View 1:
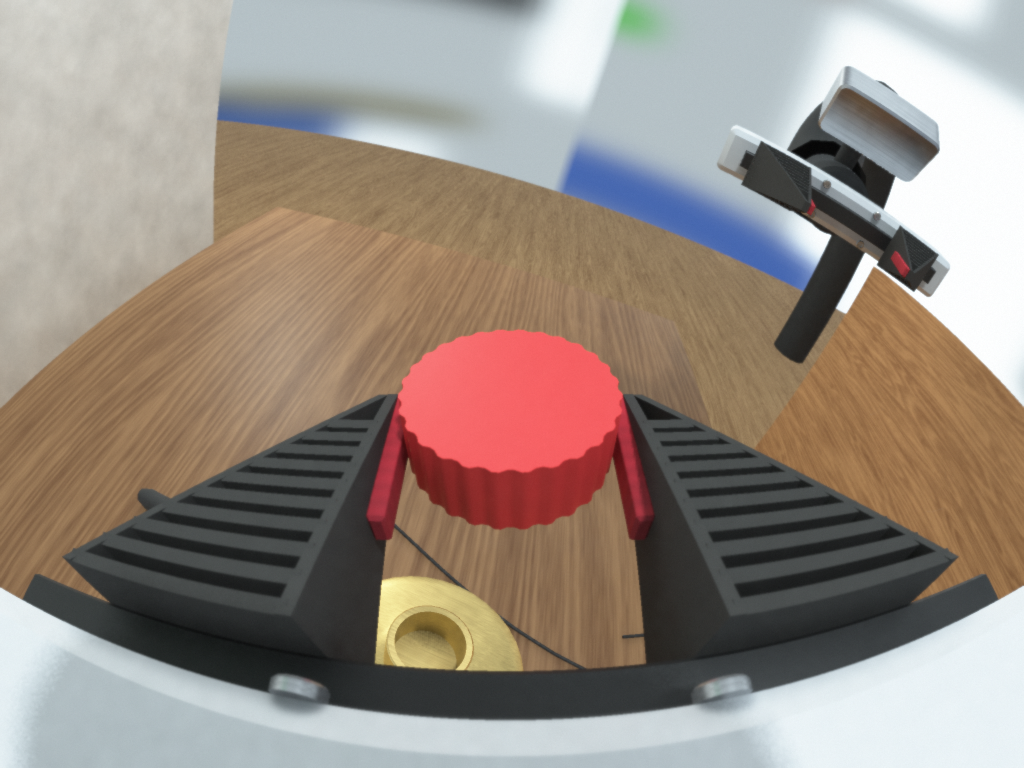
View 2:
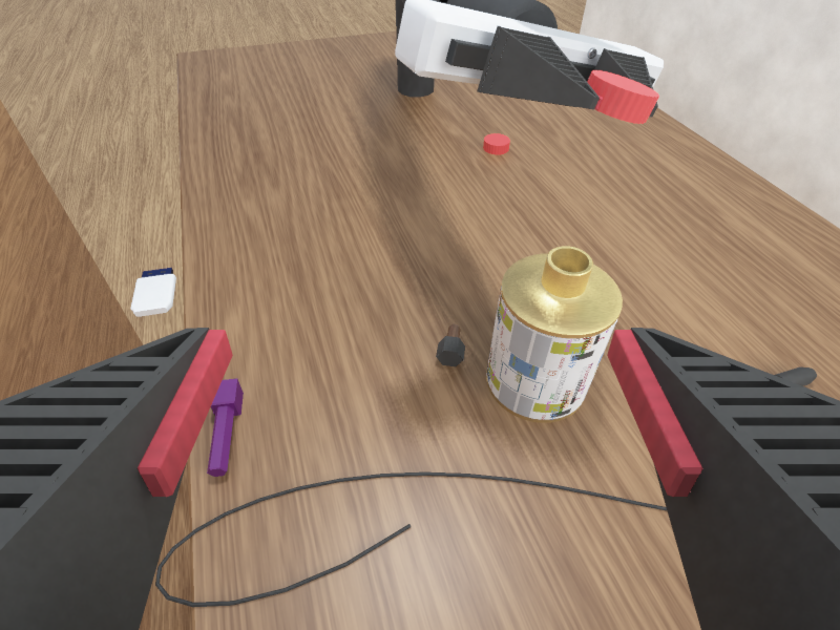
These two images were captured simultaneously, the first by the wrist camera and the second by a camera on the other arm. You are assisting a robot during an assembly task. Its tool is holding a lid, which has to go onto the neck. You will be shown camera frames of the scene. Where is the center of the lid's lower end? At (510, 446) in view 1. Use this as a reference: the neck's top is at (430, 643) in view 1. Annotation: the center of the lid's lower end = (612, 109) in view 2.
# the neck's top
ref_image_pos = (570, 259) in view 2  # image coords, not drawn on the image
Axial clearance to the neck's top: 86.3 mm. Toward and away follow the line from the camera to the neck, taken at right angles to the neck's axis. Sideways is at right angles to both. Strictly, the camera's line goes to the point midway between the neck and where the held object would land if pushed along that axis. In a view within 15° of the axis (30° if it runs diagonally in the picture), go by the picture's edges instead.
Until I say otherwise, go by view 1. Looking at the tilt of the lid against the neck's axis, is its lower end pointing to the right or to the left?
Right
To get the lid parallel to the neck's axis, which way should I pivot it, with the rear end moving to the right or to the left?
Right
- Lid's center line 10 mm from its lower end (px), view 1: (510, 395)
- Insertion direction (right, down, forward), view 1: [-0.27, 0.77, 0.58]
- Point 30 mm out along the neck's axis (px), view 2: (582, 215)
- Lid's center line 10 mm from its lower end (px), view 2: (624, 86)
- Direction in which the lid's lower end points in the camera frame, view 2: [-0.25, 0.75, 0.61]
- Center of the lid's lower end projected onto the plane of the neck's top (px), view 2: (569, 259)
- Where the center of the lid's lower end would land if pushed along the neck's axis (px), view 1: (430, 644)
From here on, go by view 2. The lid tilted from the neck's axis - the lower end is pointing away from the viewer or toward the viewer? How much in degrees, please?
Toward, 12°
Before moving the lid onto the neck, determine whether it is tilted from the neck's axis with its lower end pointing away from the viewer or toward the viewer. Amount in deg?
Toward, 12°
